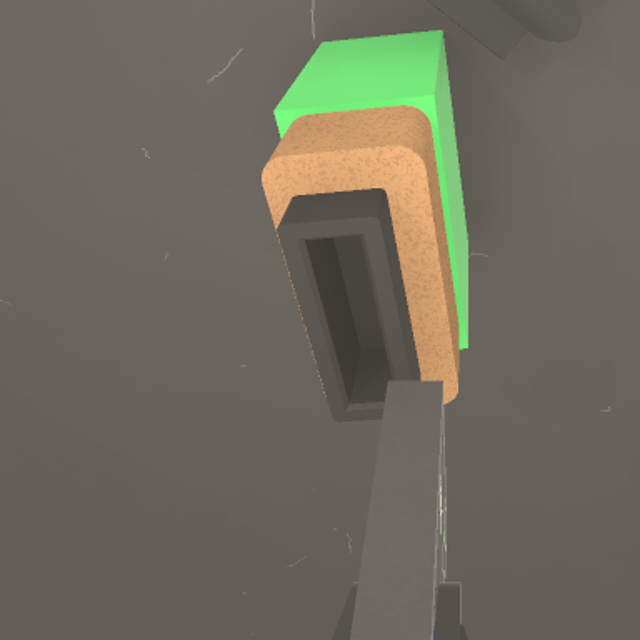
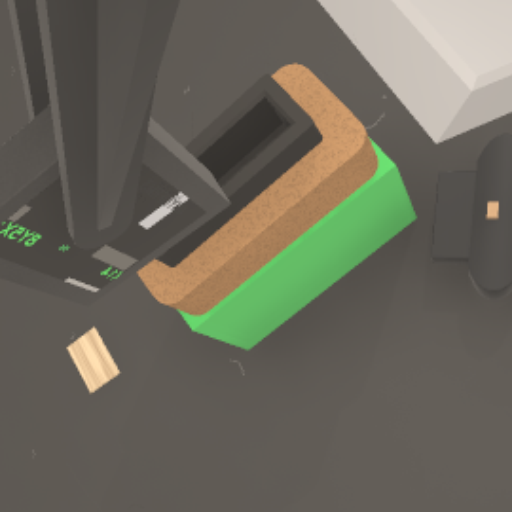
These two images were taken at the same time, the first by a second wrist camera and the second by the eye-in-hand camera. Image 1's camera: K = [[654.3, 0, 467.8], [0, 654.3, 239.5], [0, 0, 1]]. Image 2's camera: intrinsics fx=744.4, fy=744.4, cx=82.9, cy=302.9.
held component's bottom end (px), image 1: x=420, y=458
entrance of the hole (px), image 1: x=353, y=330
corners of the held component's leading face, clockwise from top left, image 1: x=388, y=379, x=443, y=379, x=447, y=524, x=400, y=524
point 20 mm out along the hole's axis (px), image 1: x=339, y=394
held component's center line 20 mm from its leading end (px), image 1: x=413, y=540
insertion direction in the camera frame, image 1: [0.00, -0.53, 0.85]
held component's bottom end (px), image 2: x=148, y=241
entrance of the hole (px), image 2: x=210, y=168
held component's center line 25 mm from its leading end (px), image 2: x=104, y=217
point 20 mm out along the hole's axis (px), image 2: x=184, y=144
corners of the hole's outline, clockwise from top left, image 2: x=137, y=209, x=263, y=95, x=289, y=122, x=158, y=238
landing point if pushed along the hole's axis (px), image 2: x=172, y=255
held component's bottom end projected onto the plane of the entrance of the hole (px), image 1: x=424, y=400

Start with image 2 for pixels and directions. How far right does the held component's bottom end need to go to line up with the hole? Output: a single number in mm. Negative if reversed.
12.0

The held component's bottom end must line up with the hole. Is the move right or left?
right

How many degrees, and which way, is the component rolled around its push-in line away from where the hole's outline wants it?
6° clockwise.

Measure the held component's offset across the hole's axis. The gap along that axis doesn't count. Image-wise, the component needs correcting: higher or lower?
Higher

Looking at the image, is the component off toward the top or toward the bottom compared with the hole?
It's off toward the bottom of the image.

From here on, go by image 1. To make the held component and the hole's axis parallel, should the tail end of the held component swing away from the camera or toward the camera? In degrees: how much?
0 deg
